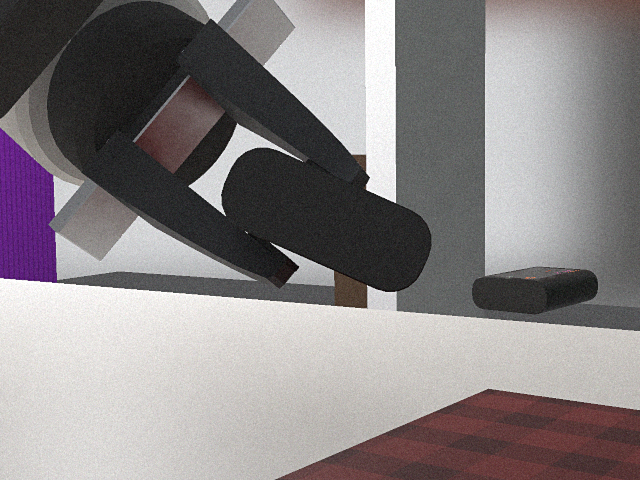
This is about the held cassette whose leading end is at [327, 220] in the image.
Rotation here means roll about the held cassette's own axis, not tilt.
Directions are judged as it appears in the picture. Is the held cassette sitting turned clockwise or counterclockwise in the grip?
Counterclockwise
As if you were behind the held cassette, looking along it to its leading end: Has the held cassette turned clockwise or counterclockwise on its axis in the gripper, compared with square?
Clockwise
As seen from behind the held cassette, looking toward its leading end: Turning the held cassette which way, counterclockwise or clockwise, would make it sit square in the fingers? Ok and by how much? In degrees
Counterclockwise, 16°
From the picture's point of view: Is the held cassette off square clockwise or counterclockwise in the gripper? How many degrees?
Counterclockwise, 16°
